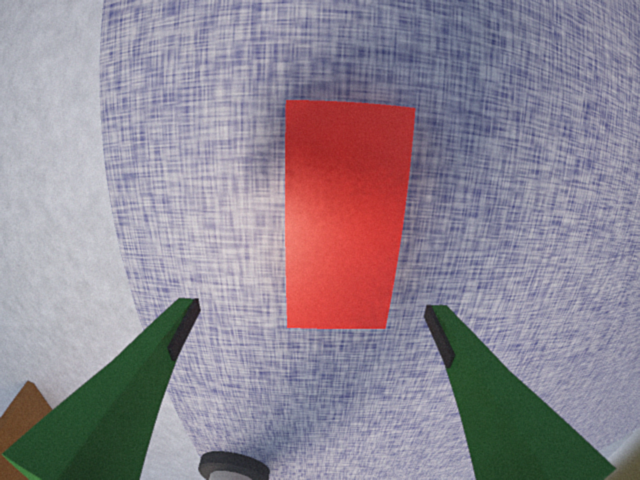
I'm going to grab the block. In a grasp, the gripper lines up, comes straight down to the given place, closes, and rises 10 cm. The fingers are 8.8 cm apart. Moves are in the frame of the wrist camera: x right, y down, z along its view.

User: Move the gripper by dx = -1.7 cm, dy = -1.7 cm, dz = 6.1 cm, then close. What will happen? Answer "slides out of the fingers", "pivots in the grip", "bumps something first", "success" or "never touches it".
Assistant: bumps something first
